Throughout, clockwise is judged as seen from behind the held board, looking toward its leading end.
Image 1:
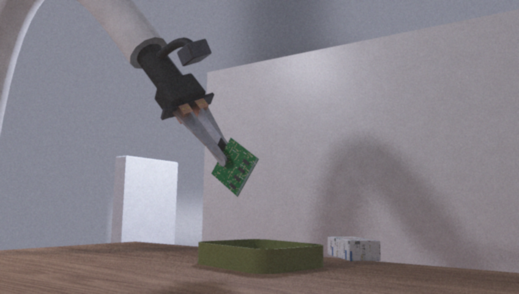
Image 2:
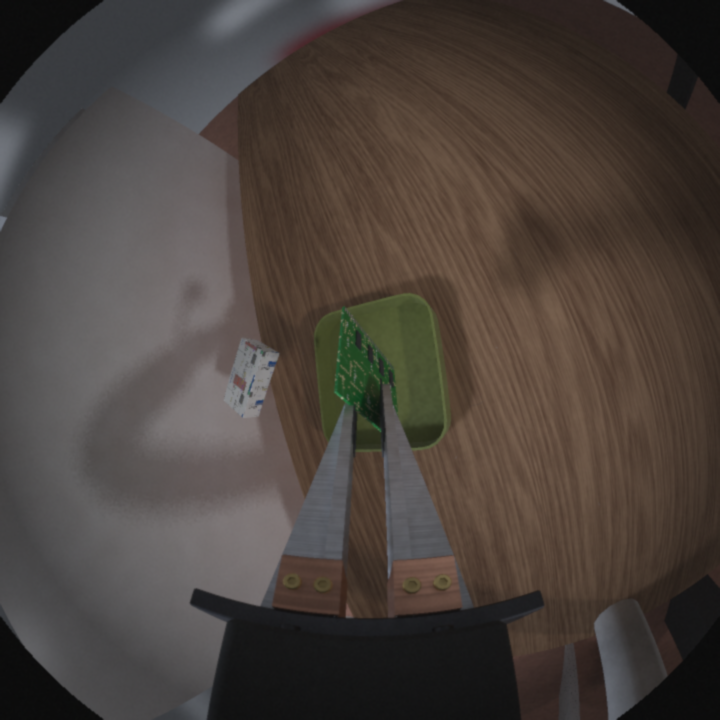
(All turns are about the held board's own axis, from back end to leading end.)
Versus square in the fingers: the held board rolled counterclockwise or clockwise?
Counterclockwise
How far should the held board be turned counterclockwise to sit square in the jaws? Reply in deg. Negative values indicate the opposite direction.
-30.5
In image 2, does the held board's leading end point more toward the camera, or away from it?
Away
